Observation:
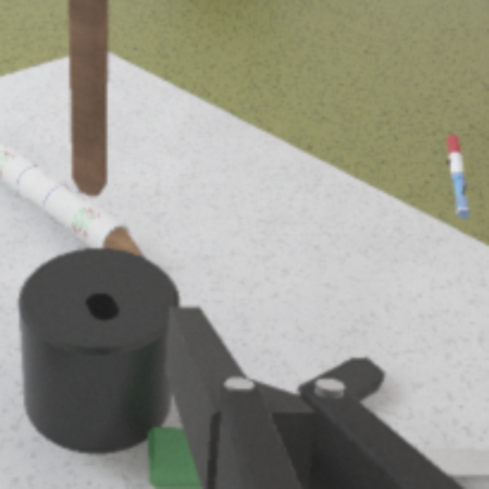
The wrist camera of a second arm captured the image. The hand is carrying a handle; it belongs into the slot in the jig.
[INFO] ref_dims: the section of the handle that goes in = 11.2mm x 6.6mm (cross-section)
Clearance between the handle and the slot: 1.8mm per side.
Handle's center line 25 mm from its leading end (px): (88, 113)
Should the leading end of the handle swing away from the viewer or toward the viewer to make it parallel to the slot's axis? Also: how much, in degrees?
2° away
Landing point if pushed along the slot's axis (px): (88, 351)
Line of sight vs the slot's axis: 49°
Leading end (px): (89, 192)
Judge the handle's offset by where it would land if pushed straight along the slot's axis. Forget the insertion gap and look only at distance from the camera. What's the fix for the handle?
Move it away from the camera.
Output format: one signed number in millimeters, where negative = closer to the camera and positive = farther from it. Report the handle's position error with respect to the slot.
-22.1
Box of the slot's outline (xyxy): [85, 293, 119, 320]
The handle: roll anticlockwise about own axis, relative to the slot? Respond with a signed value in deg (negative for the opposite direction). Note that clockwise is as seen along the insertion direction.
30
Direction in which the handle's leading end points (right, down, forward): [-0.02, 0.86, 0.51]
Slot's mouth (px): (102, 306)
